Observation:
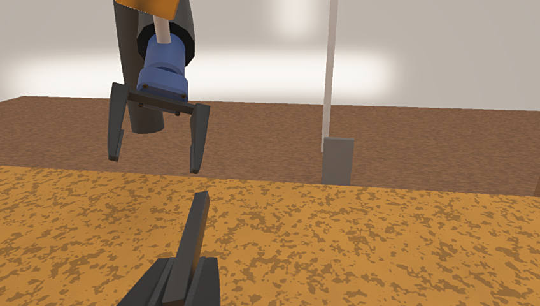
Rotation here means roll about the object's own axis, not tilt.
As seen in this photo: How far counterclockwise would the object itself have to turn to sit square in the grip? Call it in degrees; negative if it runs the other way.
-7.6
